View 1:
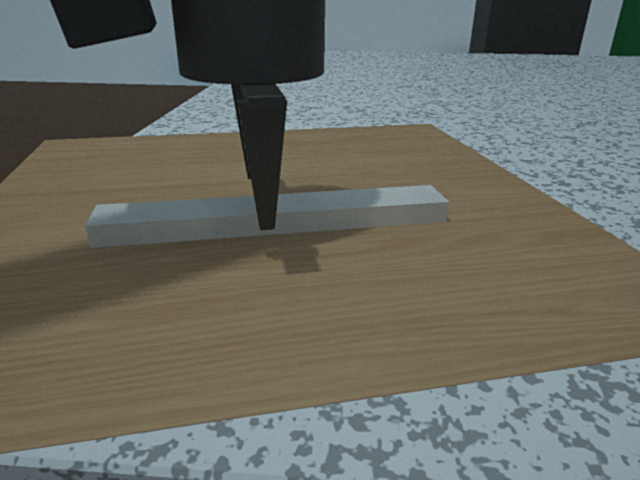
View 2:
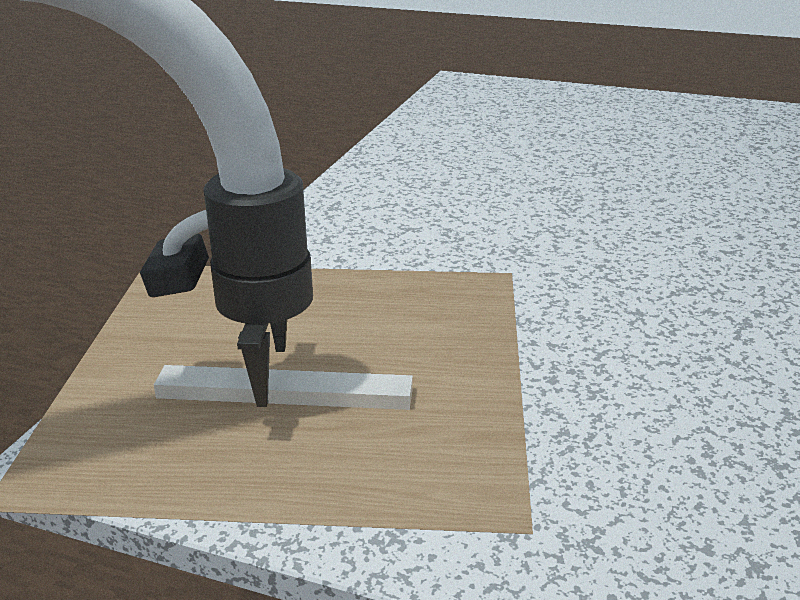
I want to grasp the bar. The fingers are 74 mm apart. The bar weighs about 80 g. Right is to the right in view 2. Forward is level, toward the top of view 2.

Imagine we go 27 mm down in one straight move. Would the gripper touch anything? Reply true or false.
true
